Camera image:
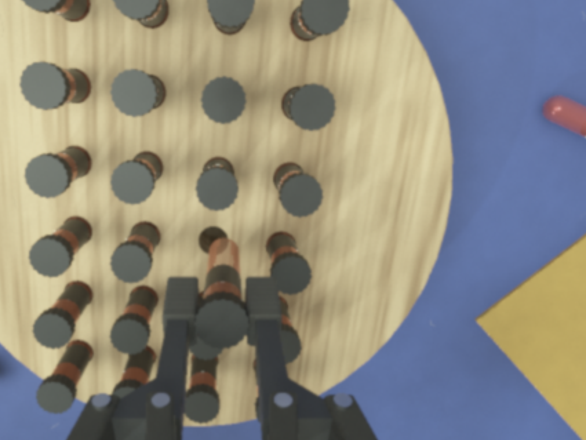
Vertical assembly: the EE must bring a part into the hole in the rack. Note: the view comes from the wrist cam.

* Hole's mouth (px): [213, 240]
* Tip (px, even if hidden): [224, 252]
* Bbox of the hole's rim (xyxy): [198, 226, 228, 255]
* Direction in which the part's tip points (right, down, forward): [0.01, -0.33, 0.94]
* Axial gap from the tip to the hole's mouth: 21.7 mm
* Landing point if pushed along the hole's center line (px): [224, 238]
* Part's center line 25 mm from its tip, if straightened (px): [224, 270]

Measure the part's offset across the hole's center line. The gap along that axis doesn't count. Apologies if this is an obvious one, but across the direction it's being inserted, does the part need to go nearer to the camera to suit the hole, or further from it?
further

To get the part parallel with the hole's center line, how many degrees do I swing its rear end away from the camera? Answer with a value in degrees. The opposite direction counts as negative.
1
